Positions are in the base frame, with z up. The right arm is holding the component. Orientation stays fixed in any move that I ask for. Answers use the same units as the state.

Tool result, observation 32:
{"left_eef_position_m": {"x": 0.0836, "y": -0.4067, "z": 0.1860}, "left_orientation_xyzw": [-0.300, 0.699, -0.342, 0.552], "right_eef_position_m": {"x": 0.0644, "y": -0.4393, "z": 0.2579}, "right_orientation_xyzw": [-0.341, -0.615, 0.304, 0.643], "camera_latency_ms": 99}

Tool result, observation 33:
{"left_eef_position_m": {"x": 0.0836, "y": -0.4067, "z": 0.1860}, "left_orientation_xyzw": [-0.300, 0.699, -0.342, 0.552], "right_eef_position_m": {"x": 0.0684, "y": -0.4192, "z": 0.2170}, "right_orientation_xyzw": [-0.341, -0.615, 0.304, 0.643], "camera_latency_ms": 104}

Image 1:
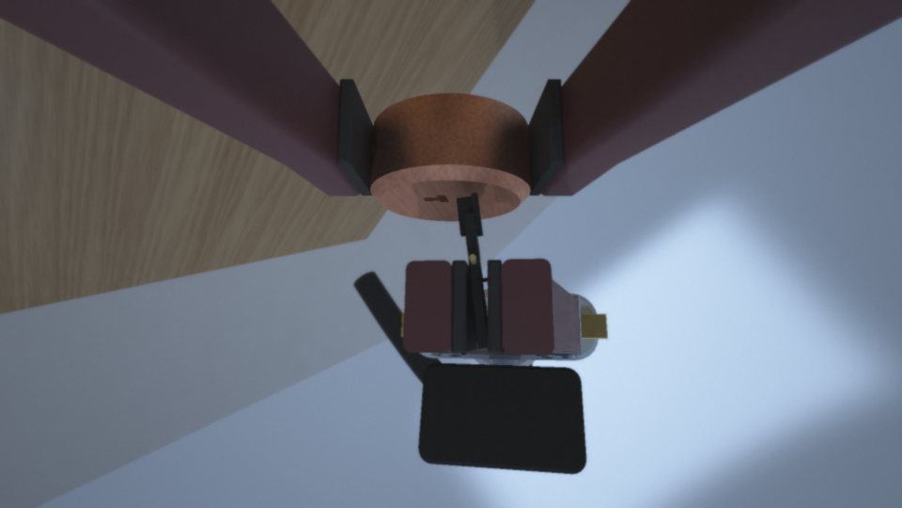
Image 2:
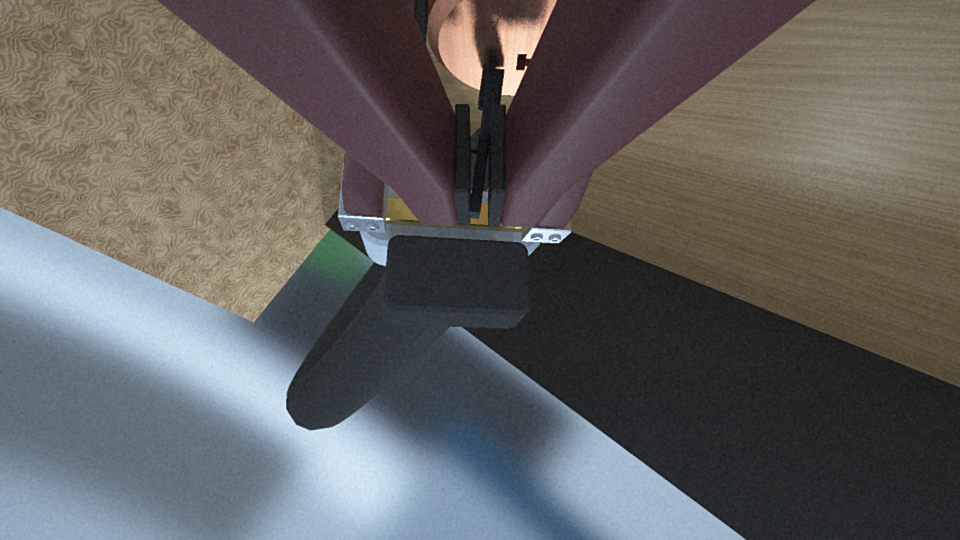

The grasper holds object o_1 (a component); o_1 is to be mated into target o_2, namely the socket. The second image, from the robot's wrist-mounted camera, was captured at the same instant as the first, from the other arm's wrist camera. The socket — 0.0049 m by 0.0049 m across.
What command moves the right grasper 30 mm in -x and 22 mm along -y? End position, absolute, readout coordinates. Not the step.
{"x": 0.0384, "y": -0.4412, "z": 0.2170}
